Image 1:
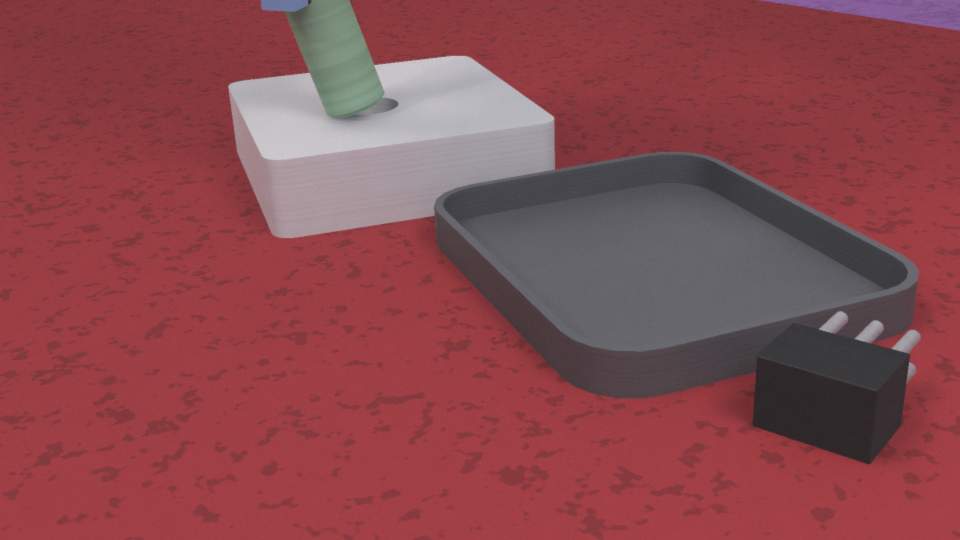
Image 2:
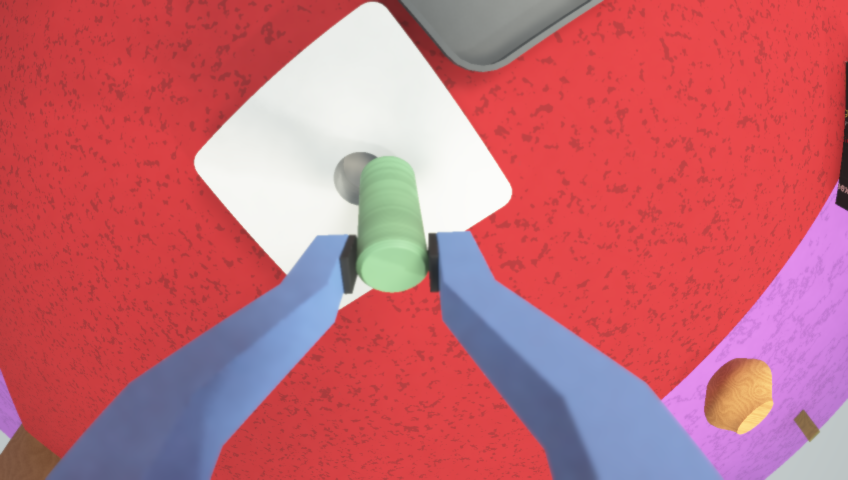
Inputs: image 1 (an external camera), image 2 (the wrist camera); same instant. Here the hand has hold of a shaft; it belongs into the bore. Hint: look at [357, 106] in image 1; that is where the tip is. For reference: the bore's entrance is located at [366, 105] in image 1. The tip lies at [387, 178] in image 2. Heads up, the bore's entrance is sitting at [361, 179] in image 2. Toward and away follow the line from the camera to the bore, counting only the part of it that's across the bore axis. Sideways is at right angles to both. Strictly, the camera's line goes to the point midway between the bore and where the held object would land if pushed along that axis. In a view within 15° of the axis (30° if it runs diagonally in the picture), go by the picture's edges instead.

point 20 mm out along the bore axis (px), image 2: [352, 196]
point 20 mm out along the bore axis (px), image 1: [361, 47]
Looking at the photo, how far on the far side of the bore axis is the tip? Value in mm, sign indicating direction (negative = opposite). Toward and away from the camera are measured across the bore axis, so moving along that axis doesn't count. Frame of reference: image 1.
-9.9
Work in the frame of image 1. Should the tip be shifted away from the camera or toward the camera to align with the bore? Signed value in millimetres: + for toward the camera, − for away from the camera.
-9.9
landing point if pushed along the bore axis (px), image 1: [357, 114]
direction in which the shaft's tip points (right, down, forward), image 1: [0.32, 0.86, 0.40]
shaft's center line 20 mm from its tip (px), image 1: [334, 49]
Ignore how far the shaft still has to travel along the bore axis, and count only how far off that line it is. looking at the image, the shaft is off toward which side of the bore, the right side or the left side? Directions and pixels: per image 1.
the left side
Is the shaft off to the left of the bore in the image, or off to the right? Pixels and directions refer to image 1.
It's off to the left.
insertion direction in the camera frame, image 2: [-0.02, -0.44, 0.90]
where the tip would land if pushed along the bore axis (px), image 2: [388, 176]
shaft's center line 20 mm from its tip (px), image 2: [389, 209]
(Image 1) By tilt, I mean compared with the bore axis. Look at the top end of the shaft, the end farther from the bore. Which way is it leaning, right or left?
Left
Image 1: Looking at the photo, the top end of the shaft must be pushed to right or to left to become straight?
right
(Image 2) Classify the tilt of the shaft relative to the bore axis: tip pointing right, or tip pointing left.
left
